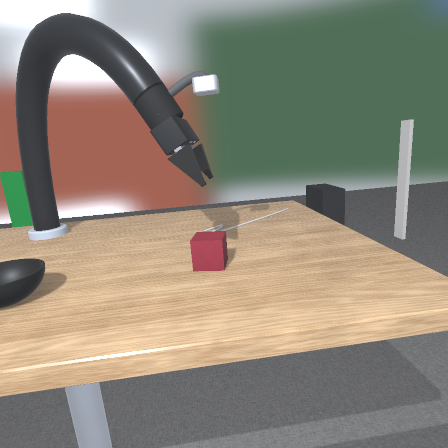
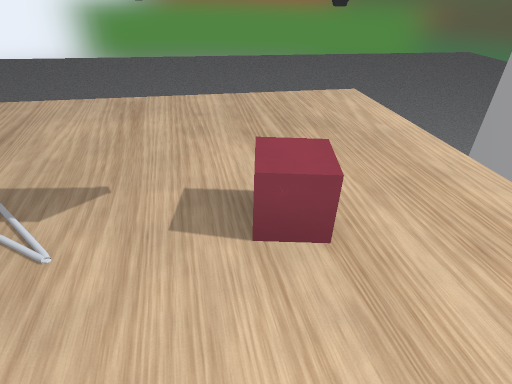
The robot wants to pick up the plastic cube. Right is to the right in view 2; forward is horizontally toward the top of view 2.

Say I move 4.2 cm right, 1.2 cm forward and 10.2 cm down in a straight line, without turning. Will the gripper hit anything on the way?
No.
